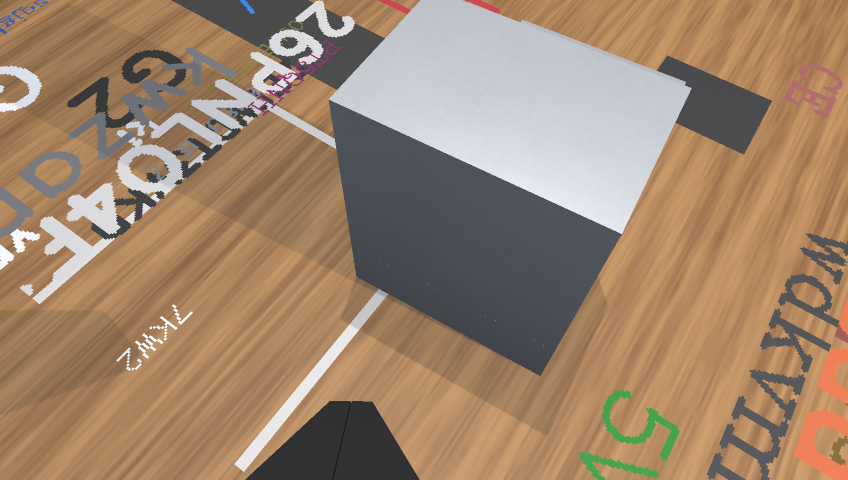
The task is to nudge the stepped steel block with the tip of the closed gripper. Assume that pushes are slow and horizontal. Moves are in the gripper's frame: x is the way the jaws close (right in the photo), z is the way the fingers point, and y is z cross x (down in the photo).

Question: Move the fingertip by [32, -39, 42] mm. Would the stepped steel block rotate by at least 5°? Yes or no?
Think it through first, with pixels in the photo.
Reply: The push goes from [352, 422] to [511, 165].
In the photo, it goes mostly up.
The center of mass is at [514, 175]. Projected to the push's height, it's at [521, 149].
The push's line passes through the center of mass.
Pushing up, through the center of mass, slides it with almost no turn.
Answer: No

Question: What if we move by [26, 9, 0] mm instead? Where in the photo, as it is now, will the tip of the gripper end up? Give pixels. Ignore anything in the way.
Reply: [500, 465]
